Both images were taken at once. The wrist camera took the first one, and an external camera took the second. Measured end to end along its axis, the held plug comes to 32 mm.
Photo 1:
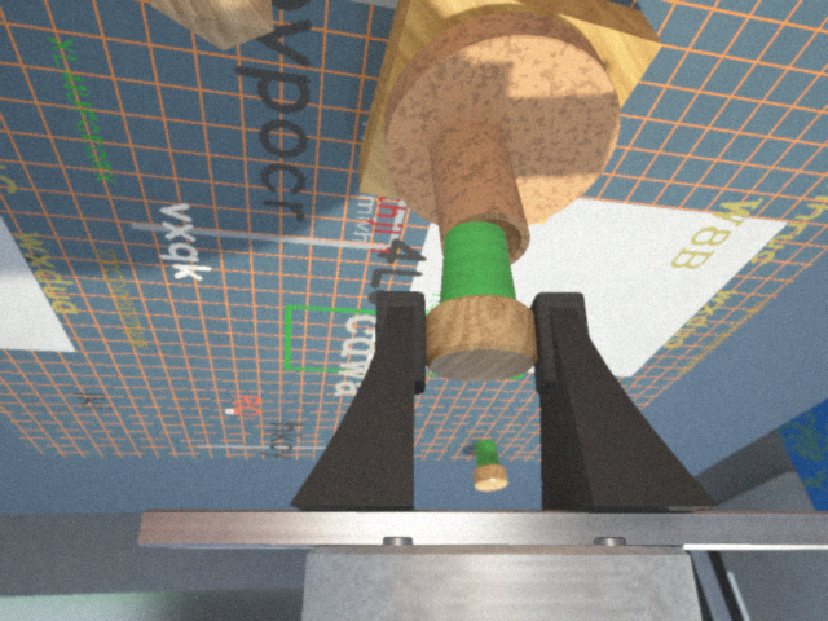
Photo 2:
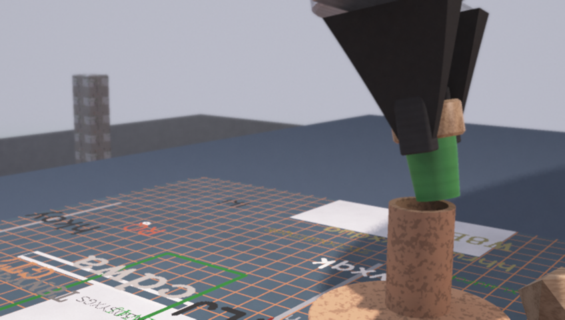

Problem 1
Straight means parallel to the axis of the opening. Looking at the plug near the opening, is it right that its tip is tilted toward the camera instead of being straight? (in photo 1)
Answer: Yes
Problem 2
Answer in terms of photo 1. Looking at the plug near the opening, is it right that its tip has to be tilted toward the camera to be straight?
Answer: No
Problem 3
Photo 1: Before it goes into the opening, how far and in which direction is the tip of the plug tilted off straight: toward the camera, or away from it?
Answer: 11° toward the camera
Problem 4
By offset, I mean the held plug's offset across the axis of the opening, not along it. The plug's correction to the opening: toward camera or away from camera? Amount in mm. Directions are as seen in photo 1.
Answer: Away from camera, 5.3 mm.
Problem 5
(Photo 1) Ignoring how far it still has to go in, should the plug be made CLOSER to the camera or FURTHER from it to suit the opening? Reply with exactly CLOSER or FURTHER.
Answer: FURTHER
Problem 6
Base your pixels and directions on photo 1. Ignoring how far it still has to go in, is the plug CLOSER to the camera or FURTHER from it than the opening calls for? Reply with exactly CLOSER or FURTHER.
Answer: CLOSER
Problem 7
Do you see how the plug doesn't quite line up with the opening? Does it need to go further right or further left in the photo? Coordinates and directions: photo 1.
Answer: It needs to go further right.
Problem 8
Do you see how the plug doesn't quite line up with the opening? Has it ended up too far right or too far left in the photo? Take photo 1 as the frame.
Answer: It's ended up too far left.
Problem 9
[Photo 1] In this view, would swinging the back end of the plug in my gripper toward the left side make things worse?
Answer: Yes
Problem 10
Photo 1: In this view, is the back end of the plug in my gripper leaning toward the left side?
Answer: Yes
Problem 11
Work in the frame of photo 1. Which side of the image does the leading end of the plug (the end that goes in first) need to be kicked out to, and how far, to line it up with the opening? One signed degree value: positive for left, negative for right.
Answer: 6°
